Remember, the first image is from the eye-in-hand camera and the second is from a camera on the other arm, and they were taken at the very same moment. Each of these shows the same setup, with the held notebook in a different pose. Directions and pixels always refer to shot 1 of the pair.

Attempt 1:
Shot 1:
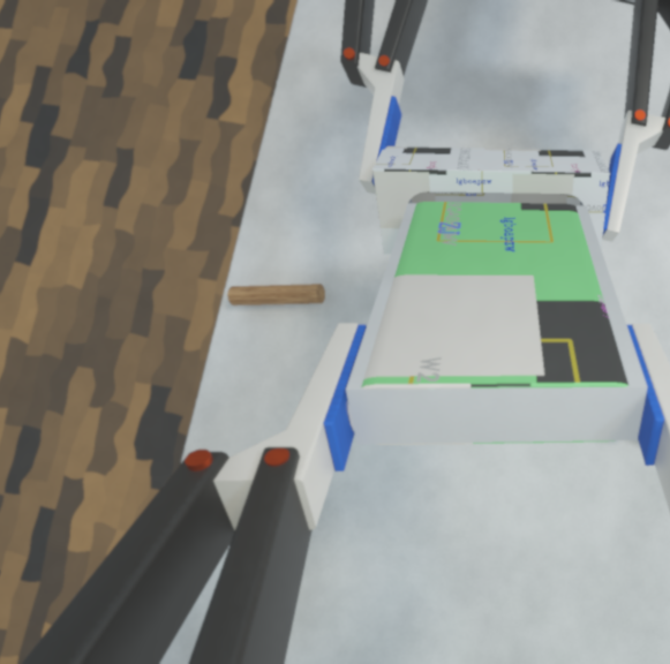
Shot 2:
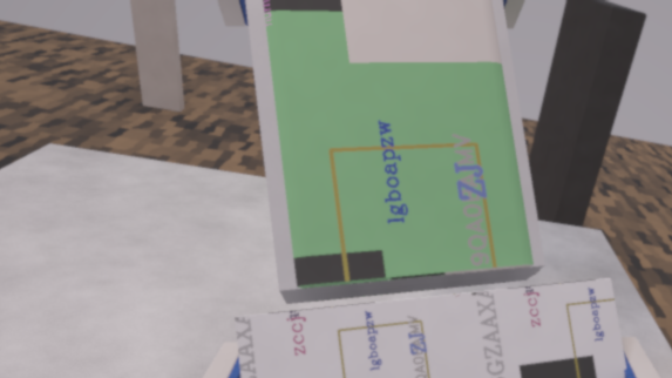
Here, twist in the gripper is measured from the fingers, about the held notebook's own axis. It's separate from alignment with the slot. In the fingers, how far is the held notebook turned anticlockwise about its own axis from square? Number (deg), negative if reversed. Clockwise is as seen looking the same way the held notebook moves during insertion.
0.0
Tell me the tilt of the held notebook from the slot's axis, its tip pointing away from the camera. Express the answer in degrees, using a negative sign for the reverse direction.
0.0

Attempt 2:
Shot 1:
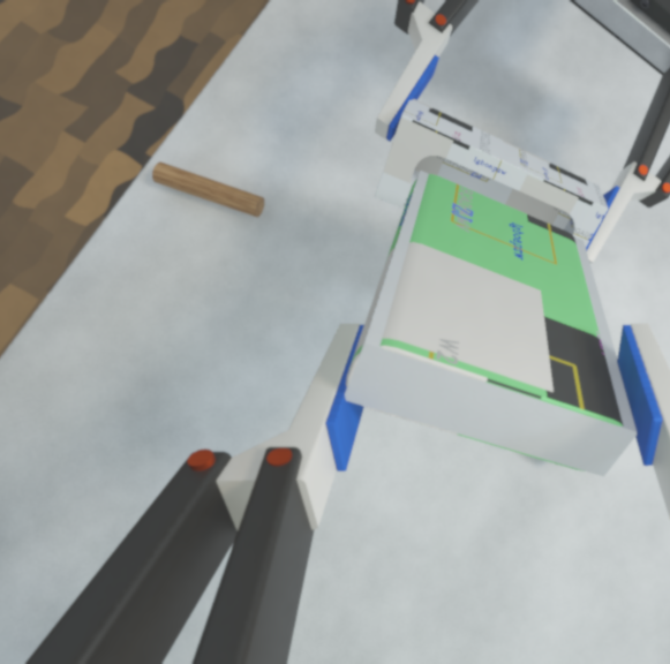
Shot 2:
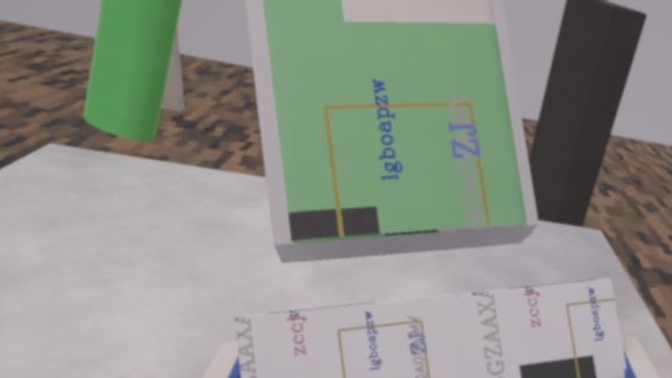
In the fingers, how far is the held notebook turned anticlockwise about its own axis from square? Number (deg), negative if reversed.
-23.7
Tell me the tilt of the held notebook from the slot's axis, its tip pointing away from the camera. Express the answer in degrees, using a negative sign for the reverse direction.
0.0

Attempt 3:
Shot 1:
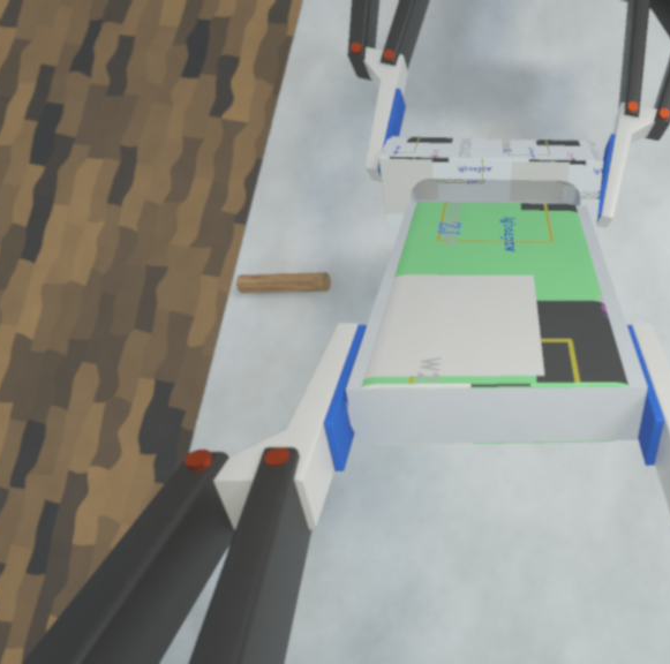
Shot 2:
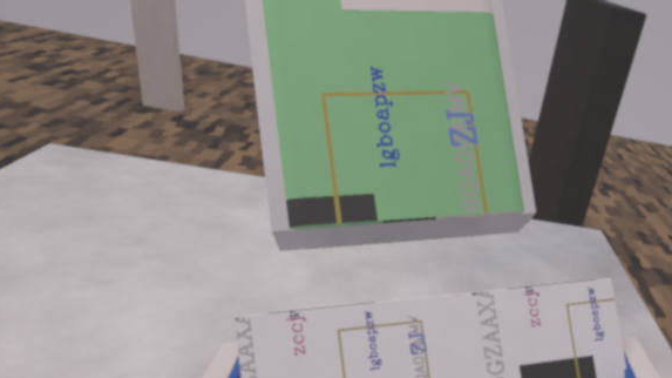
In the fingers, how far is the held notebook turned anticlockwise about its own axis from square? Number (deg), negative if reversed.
0.0
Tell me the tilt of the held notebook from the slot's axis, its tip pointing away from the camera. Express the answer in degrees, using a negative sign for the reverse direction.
0.0
